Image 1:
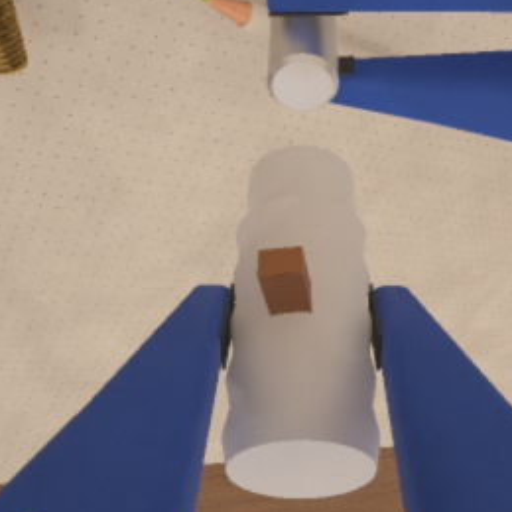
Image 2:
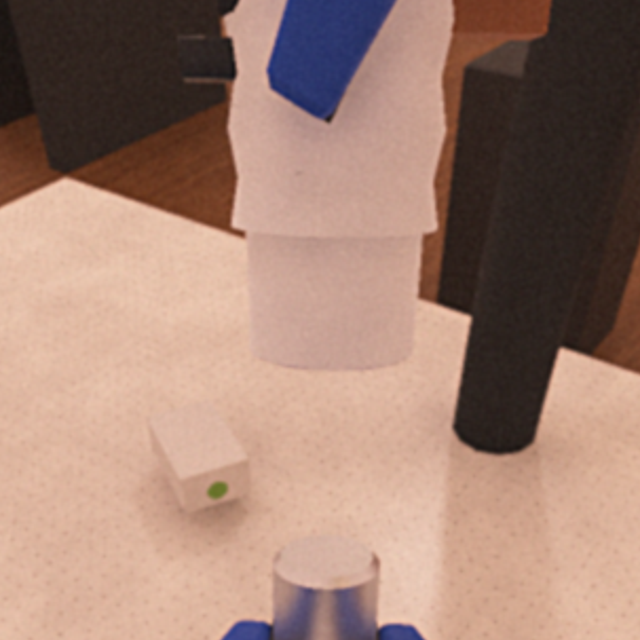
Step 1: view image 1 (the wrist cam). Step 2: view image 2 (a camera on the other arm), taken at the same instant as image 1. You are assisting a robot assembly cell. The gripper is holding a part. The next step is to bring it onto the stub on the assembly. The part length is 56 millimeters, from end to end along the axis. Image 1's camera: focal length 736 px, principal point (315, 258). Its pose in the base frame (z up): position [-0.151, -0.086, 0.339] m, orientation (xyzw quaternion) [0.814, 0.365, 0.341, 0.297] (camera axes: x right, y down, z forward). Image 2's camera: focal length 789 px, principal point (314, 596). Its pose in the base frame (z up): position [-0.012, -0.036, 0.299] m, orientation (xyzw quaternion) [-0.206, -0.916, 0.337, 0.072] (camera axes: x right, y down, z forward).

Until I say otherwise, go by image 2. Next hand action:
It's lined up and straight, so push it straight on.
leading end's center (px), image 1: (301, 183)
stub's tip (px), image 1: (302, 86)
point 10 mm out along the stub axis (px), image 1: (302, 118)
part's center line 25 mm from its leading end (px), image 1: (301, 291)
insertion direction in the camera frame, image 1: [0.00, -0.79, 0.61]
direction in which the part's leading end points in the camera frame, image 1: [-0.01, -0.79, 0.61]
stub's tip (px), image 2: (326, 554)
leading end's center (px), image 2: (331, 350)
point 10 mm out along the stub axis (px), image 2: (328, 488)
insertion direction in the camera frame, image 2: [-0.01, 0.87, 0.50]
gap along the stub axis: 28.2 mm
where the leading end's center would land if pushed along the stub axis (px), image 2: (326, 554)
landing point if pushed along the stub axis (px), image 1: (302, 87)
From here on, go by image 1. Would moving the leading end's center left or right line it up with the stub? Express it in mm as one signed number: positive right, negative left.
0.0
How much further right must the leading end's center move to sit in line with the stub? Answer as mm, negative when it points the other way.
0.0
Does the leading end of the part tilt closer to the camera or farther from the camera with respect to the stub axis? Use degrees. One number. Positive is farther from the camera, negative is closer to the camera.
0
